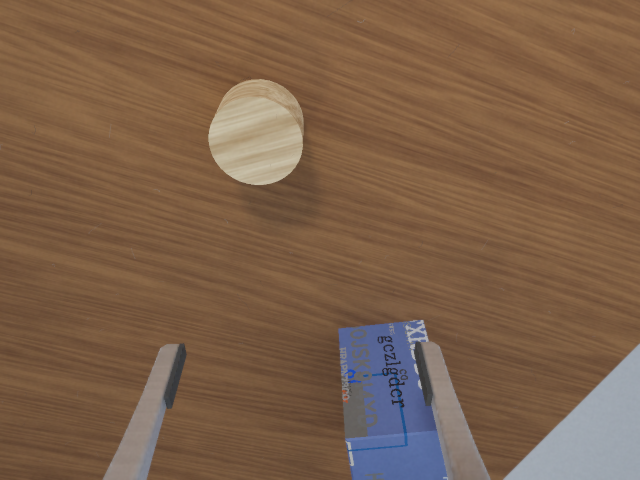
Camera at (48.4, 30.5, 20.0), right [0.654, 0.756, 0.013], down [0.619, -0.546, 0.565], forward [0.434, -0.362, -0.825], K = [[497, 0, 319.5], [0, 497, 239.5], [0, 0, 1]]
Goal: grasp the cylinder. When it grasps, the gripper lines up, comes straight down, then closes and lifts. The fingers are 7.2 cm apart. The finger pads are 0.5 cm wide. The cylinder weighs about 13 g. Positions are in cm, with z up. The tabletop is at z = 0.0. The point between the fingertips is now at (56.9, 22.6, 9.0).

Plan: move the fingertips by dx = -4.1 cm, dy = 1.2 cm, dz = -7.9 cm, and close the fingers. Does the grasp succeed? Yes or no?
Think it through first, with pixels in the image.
Open fingertips: (168, 133) and (348, 132)
Their height above the table: 1.1 cm
Way in: clear.
The fingers overlap it by 1.1 cm from their tips.
Width at the pads: 3.5 cm
Once gripped, the pads press on it head-on.
Weight: about 13 g
Center of mass: (258, 132), 0.1 cm horizontally from the middle of where it's gripped
The pads can hold that.
Answer: Yes

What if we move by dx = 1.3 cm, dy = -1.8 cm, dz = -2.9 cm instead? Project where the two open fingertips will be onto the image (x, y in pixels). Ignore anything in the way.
(196, 332) and (382, 330)

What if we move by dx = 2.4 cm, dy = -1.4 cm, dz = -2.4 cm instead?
(223, 352) and (410, 351)

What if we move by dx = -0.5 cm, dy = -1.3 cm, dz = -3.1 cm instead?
(168, 295) and (362, 293)
